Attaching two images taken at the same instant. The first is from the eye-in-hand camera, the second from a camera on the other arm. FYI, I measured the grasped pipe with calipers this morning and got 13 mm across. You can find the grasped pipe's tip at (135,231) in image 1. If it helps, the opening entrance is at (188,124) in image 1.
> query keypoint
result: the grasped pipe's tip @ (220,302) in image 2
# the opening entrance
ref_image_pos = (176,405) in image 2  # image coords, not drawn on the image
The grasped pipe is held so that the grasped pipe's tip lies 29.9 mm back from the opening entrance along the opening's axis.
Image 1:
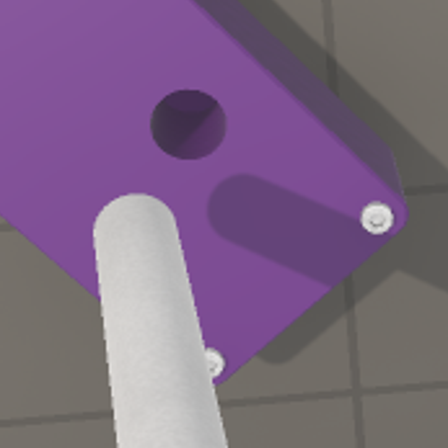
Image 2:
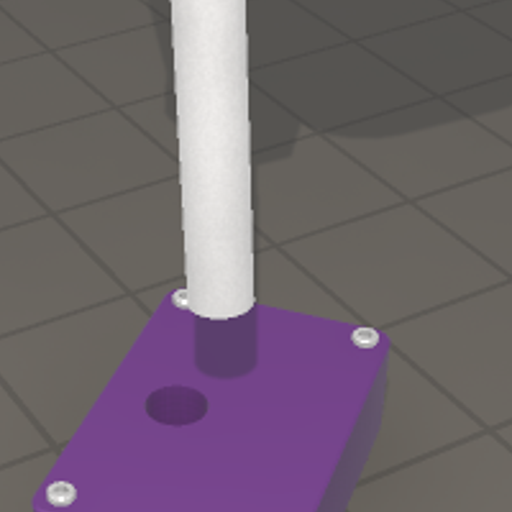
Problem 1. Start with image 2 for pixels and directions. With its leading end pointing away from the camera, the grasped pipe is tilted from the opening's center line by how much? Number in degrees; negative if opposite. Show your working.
Leading end at (220,302)
50 mm back along its center line: (210,55)
If it were straight, that would be at (227,68)
The difference has a component of 14.9 px away from the camera
At about 2.6 px/mm, that's 14.9 / 2.6 = 5.7 mm
Its tail end leans asin(5.7 / 50) = 7° that way, so its leading end points toward the camera
Final answer: -7

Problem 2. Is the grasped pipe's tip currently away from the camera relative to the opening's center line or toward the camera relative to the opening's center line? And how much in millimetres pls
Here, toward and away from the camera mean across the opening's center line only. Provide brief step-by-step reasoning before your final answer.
Image 2: leading end at (220,302), opening at (176,405)
Image 1: leading end at (135,231), opening at (188,124)
Let g be the gap along the axis, d the offset away from image 2's camera, and s the offset to the right in image 2
s ≈ 8.6 mm
In image 2 it looks 20.3 mm out along the axis: 0.78 g + 0.63 d - 0.01 s = 20.3
In image 1 it looks -7.5 mm across the axis (right is positive): 0.92 d - 0.39 s = -7.5
Solving: g = 29.8 mm, d = -4.5 mm
Final answer: Toward, 4.5 mm

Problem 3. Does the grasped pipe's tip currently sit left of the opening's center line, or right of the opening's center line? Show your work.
Leading end at (220,302), opening at (176,405)
Gap along the axis ≈ 29.9 mm
Pushed straight in, it lands at (217,419)
Its miss has a component of 41.1 px right
Scale that way ≈ 4.77 px/mm
Offset = 41.1 / 4.77 = 8.6 mm
Final answer: Right
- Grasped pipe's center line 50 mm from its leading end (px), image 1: (165,407)
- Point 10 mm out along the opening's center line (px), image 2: (176,367)
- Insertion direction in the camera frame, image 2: [0.01, 0.76, 0.64]
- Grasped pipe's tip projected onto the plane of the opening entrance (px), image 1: (144,154)
